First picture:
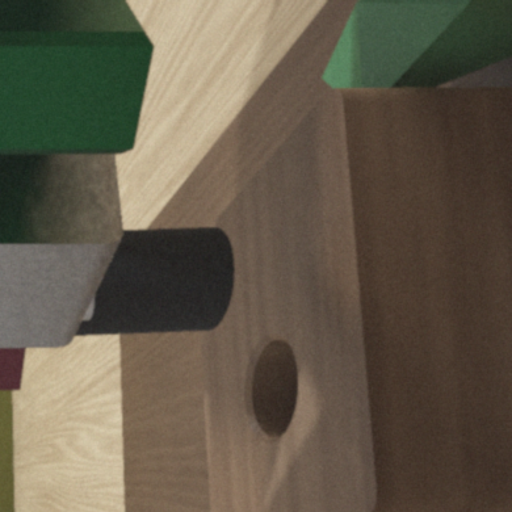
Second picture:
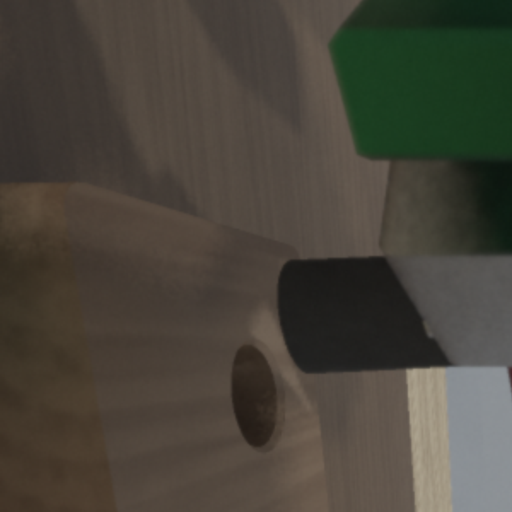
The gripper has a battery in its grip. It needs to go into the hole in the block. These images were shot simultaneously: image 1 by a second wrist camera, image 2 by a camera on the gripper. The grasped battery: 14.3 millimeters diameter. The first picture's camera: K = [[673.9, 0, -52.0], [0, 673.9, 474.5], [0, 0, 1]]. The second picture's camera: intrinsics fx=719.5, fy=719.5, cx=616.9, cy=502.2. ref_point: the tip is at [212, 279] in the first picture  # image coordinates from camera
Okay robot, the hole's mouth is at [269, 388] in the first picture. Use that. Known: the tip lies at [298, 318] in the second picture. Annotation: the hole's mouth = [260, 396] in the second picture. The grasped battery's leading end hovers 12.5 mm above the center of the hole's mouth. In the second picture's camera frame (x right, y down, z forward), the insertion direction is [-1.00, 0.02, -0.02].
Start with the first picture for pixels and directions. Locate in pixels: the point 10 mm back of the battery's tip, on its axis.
[144, 282]

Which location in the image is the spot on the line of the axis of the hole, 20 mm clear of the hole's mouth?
[142, 391]

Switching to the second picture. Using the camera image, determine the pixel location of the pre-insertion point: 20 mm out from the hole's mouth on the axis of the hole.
[393, 393]

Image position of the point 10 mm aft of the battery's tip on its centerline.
[377, 314]

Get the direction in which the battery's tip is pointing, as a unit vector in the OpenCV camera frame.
[-1.00, 0.06, -0.04]

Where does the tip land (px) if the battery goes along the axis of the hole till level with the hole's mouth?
[200, 319]

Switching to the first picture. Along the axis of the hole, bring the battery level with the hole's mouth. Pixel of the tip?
[299, 278]

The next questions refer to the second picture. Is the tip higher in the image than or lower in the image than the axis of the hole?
Higher

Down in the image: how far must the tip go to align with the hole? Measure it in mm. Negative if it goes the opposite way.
+10.5

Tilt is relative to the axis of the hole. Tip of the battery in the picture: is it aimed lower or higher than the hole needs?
lower

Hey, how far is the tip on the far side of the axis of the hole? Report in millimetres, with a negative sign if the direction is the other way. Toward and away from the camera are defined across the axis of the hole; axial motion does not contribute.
-13.9

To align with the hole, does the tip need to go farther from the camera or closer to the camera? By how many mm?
Farther, 13.9 mm

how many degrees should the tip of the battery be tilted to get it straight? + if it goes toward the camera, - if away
-2°

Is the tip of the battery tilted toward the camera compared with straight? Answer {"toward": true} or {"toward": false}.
{"toward": true}

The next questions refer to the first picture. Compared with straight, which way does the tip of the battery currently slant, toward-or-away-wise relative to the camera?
Away from the camera

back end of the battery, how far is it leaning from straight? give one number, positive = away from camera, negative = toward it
-2°
